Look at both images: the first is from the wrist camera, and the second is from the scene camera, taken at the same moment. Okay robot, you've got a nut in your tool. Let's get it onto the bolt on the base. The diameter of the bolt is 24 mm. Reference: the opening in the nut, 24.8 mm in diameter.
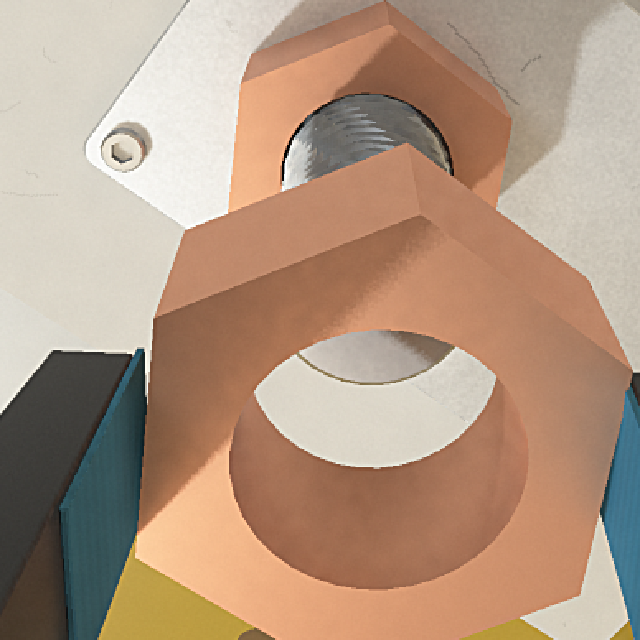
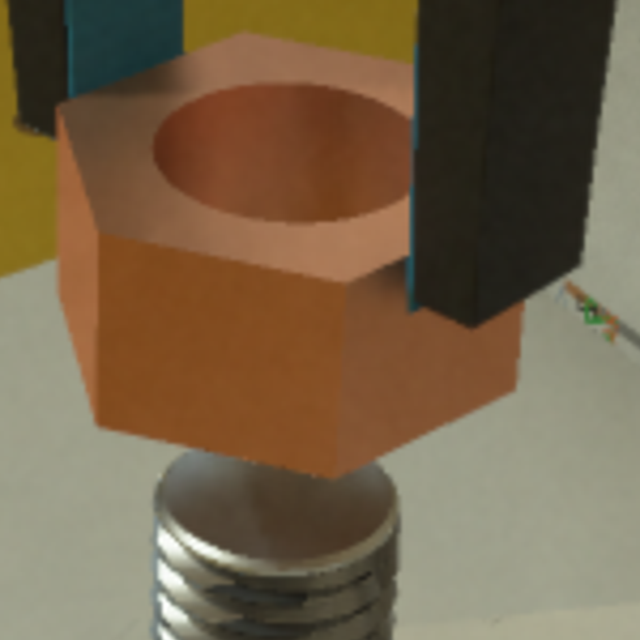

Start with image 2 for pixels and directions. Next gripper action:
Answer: It's lined up and straight, so push it straight on.
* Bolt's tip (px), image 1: (373, 295)
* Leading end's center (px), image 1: (374, 358)
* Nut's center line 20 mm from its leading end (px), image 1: (380, 463)
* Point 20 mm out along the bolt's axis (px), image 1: (377, 375)
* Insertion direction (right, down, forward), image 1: [-0.07, -0.38, 0.92]
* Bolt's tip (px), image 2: (277, 493)
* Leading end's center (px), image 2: (283, 343)
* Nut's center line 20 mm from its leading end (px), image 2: (291, 154)
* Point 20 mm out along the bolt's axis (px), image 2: (285, 314)
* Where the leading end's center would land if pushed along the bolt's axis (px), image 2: (277, 491)
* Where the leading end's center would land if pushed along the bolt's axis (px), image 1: (371, 293)
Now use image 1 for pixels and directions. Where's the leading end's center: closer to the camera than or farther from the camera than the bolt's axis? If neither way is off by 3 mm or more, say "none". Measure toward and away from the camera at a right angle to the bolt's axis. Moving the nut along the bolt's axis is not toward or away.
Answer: none
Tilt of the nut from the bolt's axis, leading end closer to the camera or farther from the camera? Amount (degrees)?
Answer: 0°
